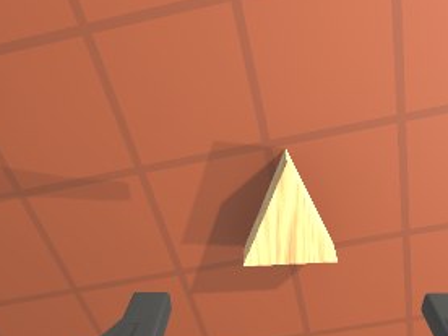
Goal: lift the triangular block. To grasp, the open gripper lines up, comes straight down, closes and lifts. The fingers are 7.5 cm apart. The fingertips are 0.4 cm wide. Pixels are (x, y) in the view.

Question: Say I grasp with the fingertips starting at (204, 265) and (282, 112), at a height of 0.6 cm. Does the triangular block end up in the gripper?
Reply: No
